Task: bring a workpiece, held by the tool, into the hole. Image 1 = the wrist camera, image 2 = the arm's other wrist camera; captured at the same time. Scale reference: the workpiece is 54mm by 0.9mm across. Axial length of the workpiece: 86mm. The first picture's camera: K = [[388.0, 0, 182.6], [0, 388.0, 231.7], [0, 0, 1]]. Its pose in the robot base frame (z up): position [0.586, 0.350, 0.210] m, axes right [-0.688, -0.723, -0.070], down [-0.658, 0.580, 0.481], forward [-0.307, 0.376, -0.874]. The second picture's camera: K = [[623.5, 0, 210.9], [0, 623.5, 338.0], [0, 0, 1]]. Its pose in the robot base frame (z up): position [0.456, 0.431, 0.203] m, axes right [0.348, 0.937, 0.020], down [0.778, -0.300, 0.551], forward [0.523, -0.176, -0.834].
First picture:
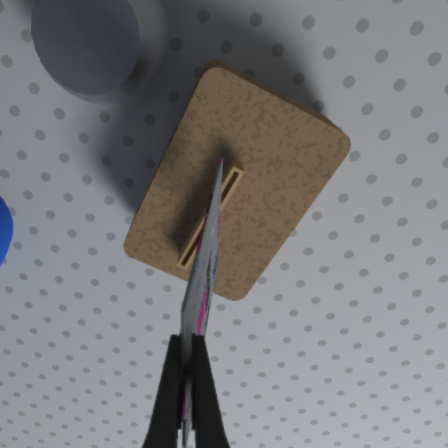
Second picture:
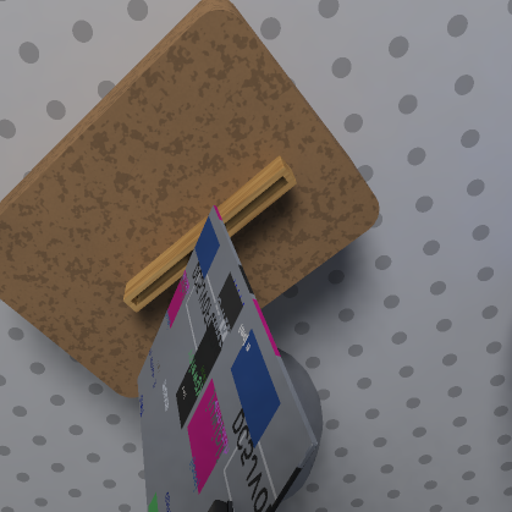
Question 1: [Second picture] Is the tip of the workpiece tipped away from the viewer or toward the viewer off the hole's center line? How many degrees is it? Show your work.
Tip at [173, 298]
50 mm back along its center line: [198, 421]
If it were straight, that would be at [166, 426]
The difference has a component of 4.5 px toward the viewer
At about 3.91 px/mm, that's 4.5 / 3.91 = 1.2 mm
Its rear end leans asin(1.2 / 50) = 1° that way, so its tip points away from the viewer
=> away, 1°
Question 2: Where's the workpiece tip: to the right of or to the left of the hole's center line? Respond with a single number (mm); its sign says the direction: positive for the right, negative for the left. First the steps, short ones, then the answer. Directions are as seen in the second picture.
Tip at [173, 298], hole at [205, 244]
Gap along the axis ≈ 15.0 mm
Pushed straight in, it lands at [175, 271]
Its miss has a component of 29.2 px to the left
Scale that way ≈ 3.61 px/mm
Offset = 29.2 / 3.61 = 8.1 mm
=> -8.1
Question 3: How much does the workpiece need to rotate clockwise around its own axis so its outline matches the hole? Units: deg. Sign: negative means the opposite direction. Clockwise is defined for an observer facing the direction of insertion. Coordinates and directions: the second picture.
25
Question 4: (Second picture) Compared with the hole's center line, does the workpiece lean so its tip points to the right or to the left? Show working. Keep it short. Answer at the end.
Tip at [173, 298]
50 mm back along its center line: [198, 421]
If it were straight, that would be at [166, 426]
The difference has a component of 31.8 px to the right
At about 5.16 px/mm, that's 31.8 / 5.16 = 6.2 mm
Its rear end leans asin(6.2 / 50) = 7° that way, so its tip points to the left
=> left
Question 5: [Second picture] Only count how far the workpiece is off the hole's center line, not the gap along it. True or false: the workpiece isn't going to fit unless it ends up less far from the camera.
True
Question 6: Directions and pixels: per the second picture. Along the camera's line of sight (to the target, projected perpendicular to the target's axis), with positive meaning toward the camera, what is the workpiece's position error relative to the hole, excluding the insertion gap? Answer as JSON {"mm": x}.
{"mm": -8.5}
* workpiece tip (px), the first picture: [218, 215]
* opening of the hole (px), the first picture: [207, 222]
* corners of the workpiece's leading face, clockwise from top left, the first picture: [220, 158], [222, 158], [217, 264], [215, 264]
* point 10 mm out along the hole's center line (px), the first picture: [207, 232]
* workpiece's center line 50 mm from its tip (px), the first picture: [203, 294]
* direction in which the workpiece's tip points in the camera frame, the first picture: [0.18, -0.53, 0.83]
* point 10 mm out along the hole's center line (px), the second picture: [205, 261]
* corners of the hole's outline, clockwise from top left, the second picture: [130, 300], [282, 175], [288, 182], [136, 306]
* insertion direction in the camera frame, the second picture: [-0.02, -0.55, 0.83]
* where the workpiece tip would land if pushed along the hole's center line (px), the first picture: [218, 201]
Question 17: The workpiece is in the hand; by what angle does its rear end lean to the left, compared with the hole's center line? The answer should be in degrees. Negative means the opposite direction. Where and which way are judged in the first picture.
6
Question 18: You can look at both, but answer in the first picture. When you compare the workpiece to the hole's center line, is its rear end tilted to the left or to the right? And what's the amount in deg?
left, 6°
